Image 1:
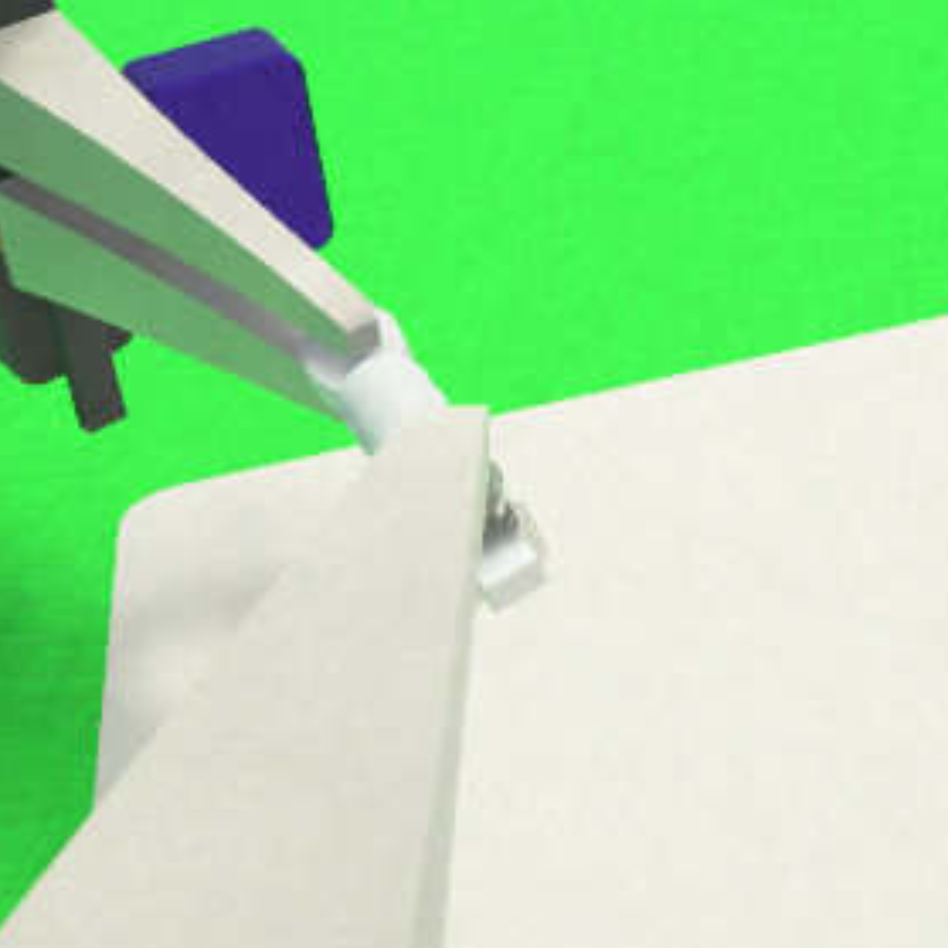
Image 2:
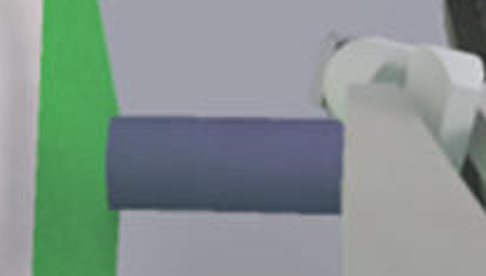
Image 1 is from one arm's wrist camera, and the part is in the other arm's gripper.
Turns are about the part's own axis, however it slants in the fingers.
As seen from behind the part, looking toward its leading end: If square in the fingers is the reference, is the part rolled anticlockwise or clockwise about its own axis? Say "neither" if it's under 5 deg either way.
Clockwise

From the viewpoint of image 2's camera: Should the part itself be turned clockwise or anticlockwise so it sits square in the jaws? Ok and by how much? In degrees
Anticlockwise, 14.3 deg

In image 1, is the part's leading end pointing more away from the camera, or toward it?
Toward

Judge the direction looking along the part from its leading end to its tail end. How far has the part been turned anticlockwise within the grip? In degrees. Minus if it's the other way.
+14.3
